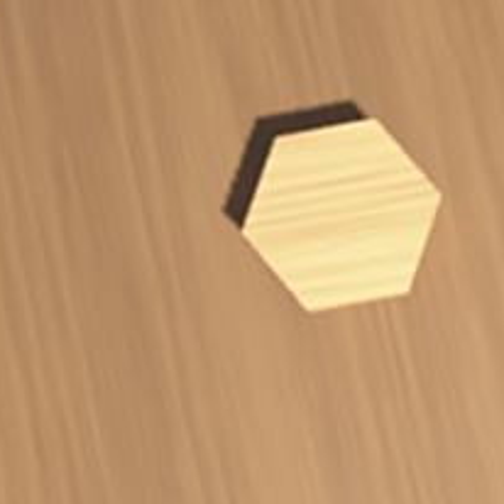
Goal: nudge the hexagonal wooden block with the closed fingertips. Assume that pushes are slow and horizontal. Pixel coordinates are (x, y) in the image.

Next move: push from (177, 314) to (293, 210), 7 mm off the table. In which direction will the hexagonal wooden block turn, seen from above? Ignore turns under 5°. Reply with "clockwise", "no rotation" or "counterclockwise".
clockwise
